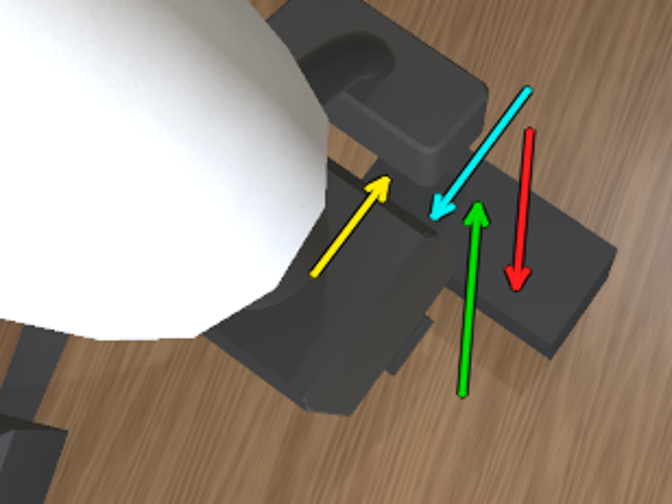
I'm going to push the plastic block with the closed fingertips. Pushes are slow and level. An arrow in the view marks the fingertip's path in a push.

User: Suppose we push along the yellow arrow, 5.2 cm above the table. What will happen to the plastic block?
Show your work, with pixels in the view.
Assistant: The push goes from (314, 274) to (385, 179).
In the view, it goes mostly up.
The center of mass is at (486, 243). Projected to the push's height, it's at (482, 232).
The push's line passes left of the center of mass.
Pushing up, left of the center of mass, turns it clockwise.
Answer: It slides, and turns clockwise by about 20° (seen from above).
